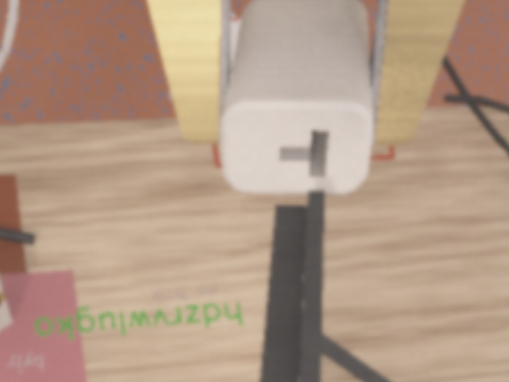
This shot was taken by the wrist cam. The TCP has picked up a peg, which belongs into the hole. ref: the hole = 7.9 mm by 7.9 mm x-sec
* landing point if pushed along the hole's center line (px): [300, 178]
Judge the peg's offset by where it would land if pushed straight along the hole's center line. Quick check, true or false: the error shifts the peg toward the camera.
False
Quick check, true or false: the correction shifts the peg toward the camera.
True
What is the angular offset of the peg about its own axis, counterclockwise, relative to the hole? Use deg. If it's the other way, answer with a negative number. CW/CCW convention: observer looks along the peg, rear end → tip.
0
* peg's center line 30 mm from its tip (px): [292, 336]
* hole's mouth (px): [303, 154]
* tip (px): [299, 211]
